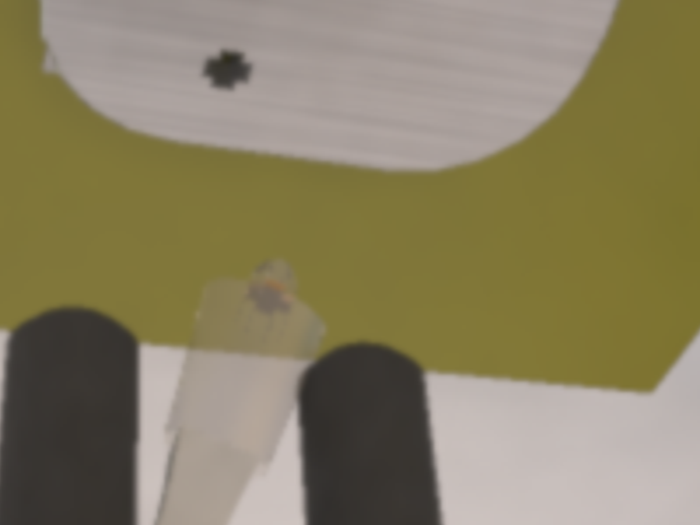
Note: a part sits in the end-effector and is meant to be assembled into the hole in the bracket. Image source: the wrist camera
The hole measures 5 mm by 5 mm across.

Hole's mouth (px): [227, 70]
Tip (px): [279, 267]
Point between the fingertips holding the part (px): [220, 349]
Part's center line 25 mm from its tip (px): [204, 485]
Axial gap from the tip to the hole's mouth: 22.0 mm
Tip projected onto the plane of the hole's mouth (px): [257, 119]
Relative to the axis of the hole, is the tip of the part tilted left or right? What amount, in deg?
Right, 21°
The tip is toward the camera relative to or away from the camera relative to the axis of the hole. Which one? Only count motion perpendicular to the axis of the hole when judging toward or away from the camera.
Away
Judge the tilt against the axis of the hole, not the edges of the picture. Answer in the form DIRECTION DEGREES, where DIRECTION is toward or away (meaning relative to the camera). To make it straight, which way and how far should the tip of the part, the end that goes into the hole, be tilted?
away 2
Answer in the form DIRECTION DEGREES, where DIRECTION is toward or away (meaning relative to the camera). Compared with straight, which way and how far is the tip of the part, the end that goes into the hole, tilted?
toward 2
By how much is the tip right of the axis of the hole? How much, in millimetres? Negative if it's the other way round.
2.5
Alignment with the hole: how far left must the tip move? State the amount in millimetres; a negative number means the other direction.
2.5
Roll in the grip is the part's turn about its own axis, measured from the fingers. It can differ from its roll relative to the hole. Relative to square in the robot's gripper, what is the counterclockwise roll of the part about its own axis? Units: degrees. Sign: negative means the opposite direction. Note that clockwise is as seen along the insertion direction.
1
